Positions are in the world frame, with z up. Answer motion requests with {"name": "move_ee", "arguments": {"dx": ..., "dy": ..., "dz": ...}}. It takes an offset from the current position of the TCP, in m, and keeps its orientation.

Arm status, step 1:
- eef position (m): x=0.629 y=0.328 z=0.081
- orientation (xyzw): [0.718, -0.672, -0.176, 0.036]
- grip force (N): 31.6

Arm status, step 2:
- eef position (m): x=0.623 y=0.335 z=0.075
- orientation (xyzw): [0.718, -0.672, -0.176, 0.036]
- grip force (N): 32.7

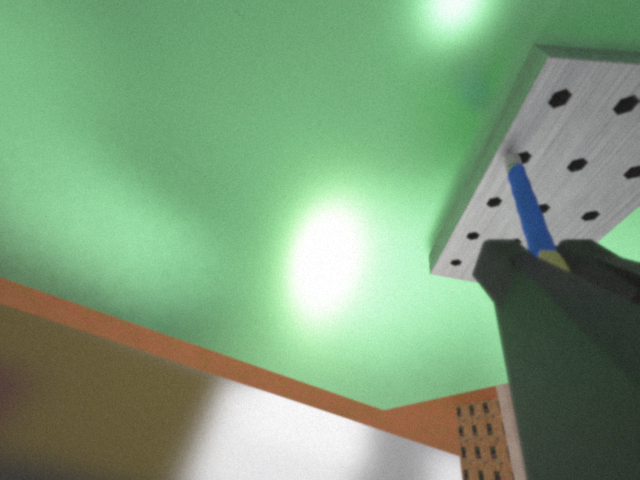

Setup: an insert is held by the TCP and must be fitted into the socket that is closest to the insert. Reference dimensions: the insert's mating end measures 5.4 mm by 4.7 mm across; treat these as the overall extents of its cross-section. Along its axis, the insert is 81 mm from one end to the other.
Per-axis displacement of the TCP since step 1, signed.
x=-0.006 y=0.007 z=-0.006
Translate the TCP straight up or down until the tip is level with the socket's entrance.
{"name": "move_ee", "arguments": {"dx": 0.000, "dy": 0.000, "dz": -0.001}}
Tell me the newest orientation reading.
[0.718, -0.672, -0.176, 0.036]
